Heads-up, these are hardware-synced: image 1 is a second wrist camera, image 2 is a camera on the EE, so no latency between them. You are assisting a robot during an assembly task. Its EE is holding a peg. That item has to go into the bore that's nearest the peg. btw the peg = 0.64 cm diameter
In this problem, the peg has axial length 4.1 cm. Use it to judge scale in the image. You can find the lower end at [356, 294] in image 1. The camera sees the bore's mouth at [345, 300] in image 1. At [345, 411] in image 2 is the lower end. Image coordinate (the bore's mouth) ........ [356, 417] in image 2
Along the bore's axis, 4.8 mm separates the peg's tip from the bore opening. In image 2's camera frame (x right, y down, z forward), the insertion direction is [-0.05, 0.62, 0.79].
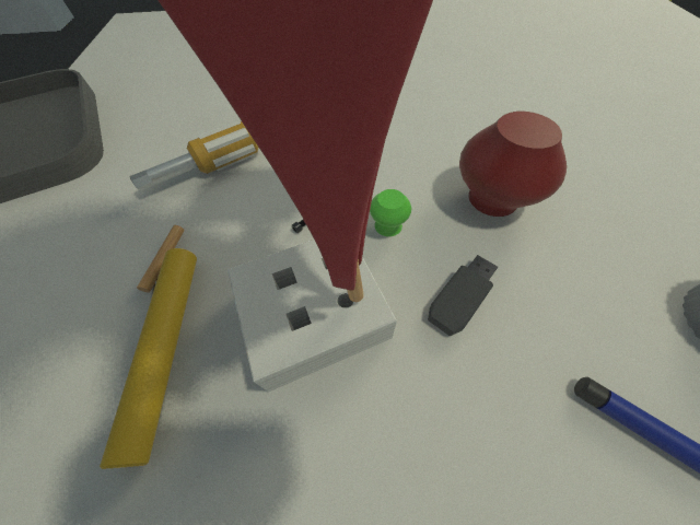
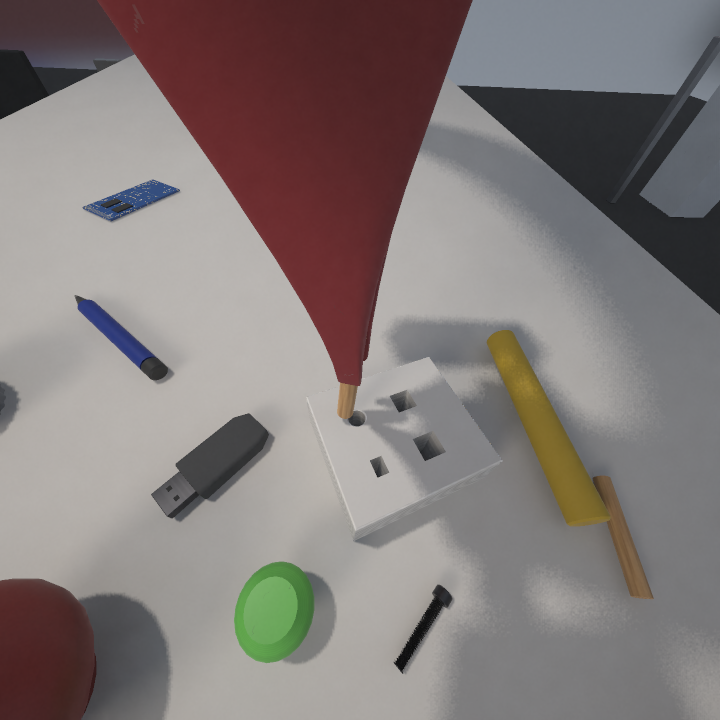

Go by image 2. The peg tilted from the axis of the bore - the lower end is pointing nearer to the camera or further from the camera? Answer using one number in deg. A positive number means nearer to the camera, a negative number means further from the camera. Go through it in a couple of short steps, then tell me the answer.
Lower end at [345, 411]
10 mm back along its center line: [347, 396]
If it were straight, that would be at [345, 398]
The difference has a component of 2.4 px further from the camera
At about 2.36 px/mm, that's 2.4 / 2.36 = 1.0 mm
Its rear end leans asin(1.0 / 10) = 6° that way, so its lower end points nearer to the camera
So: 6

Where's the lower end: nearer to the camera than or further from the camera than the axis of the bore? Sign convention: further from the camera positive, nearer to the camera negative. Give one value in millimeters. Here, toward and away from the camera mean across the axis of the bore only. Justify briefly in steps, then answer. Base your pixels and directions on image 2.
Image 2: lower end at [345, 411], bore at [356, 417]
Image 1: lower end at [356, 294], bore at [345, 300]
Let g be the gap along the axis, d the offset away from image 2's camera, and s the offset to the right in image 2
s ≈ -4.8 mm
In image 2 it looks 1.9 mm out along the axis: 0.46 g + 0.89 d + 0.04 s = 1.9
In image 1 it looks 1.6 mm out along the axis: 0.43 g - 0.89 d + 0.13 s = 1.6
Solving: g = 4.8 mm, d = -0.2 mm
So: -0.2

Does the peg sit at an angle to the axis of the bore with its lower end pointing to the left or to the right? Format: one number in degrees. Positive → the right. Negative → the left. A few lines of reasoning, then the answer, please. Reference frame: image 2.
Lower end at [345, 411]
10 mm back along its center line: [347, 396]
If it were straight, that would be at [345, 398]
The difference has a component of 1.8 px to the right
At about 2.74 px/mm, that's 1.8 / 2.74 = 0.7 mm
Its rear end leans asin(0.7 / 10) = 4° that way, so its lower end points to the left
So: -4
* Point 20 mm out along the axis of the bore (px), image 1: [342, 276]
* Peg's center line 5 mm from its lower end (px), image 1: [355, 290]
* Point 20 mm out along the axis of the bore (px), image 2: [359, 391]
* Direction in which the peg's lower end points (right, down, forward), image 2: [-0.11, 0.69, 0.72]
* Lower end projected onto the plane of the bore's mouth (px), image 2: [345, 417]
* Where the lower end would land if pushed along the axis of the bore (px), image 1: [356, 299]

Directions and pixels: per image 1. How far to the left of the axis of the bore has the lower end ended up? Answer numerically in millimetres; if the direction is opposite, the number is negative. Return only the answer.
-4.8

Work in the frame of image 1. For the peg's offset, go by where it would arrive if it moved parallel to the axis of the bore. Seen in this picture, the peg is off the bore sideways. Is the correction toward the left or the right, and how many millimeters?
Toward the left, 4.8 mm
